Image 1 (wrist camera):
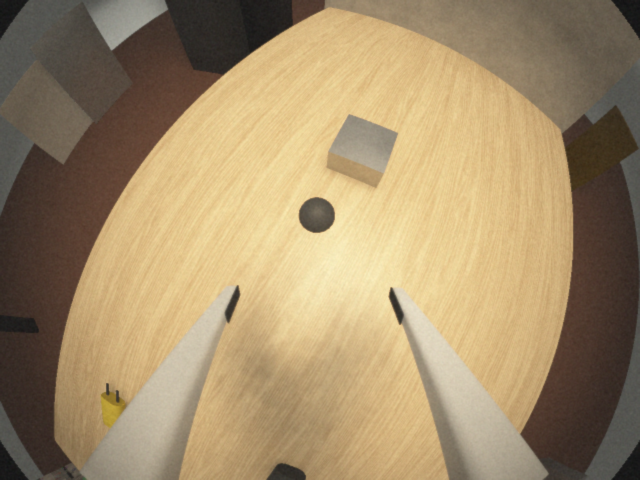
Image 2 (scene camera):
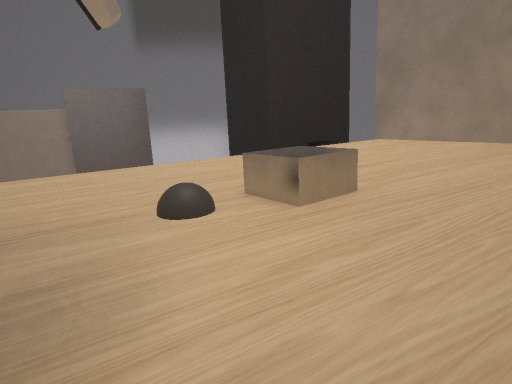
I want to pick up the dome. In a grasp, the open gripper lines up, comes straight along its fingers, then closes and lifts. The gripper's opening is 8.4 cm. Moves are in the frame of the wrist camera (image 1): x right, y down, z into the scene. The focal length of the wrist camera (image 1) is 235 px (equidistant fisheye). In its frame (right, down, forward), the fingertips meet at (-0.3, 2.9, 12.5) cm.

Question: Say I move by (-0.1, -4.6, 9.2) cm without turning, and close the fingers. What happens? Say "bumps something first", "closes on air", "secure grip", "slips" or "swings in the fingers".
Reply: slips

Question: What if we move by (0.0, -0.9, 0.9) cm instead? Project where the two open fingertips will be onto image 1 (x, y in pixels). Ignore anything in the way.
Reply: (244, 271) and (385, 272)

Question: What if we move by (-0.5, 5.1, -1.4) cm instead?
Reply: (232, 379) and (381, 382)

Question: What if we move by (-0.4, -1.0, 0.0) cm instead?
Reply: (233, 272) and (383, 274)

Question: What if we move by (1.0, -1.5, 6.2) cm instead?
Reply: (276, 255) and (379, 256)
